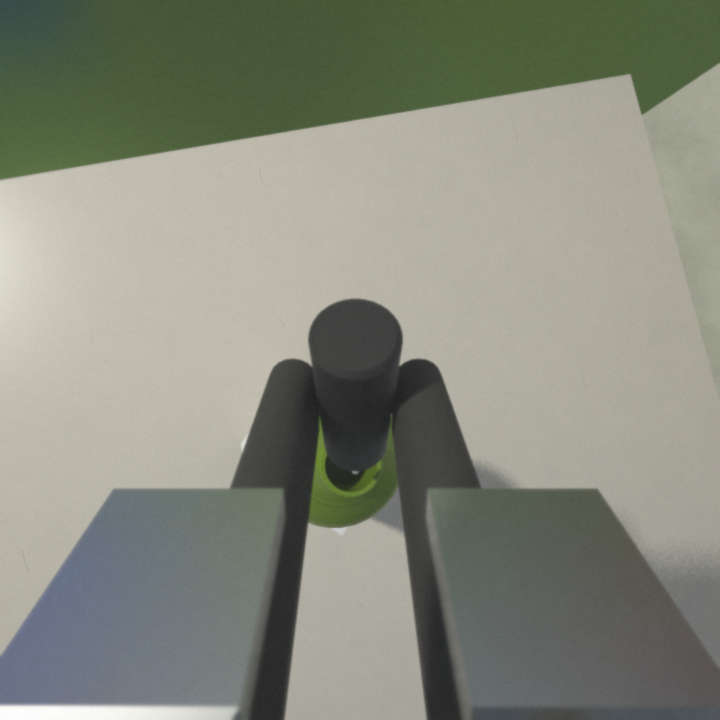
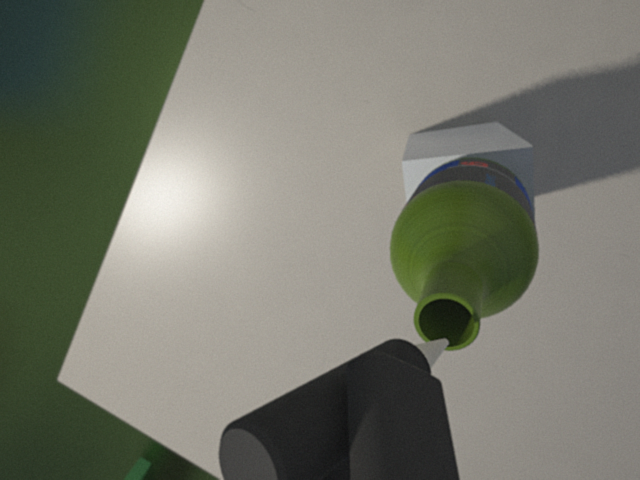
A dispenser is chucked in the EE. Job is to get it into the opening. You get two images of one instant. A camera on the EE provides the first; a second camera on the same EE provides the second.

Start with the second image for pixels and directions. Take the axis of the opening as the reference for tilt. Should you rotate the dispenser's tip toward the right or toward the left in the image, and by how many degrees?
Toward the left, 20°
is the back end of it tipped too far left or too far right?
left
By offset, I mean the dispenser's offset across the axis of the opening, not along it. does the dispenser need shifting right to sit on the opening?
no
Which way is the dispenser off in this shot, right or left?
It's off to the right.
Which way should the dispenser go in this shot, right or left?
It should go left.
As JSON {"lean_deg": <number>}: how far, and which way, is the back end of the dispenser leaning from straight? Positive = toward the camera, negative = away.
{"lean_deg": 9}
